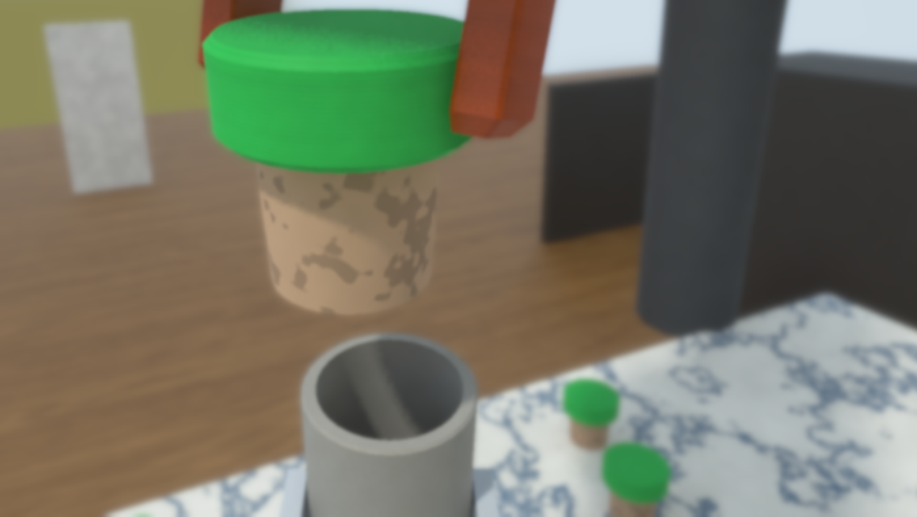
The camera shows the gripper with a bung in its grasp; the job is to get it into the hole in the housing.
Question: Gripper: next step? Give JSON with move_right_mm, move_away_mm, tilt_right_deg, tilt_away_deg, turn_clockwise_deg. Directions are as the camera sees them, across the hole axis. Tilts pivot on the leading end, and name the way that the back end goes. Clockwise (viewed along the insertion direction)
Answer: {"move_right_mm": 4.7, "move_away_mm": 5.5, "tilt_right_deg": 0, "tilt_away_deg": 0, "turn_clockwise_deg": 0}
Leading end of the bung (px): [351, 268]
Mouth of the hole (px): [389, 384]
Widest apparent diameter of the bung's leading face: 160 px
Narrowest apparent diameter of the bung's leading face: 83 px
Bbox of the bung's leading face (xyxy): [271, 231, 431, 314]
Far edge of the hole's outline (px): [387, 339]
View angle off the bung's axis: 59°
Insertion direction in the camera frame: [0.00, 0.92, 0.40]
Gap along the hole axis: 2.22 cm
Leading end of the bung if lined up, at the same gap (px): [389, 245]
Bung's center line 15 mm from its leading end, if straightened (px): [348, 150]
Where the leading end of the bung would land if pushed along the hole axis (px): [355, 413]
